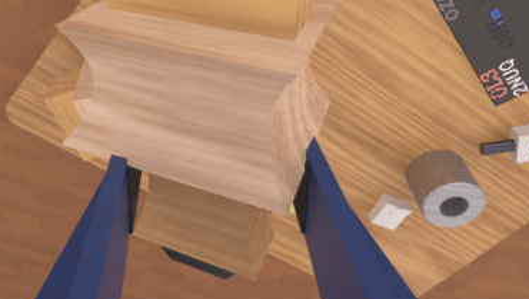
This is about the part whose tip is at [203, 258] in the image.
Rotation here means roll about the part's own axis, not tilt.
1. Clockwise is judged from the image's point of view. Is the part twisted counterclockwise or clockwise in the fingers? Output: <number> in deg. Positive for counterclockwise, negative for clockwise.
-25
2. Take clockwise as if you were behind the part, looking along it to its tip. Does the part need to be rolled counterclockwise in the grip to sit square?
yes
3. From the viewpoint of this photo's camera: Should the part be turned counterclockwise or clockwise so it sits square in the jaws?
counterclockwise
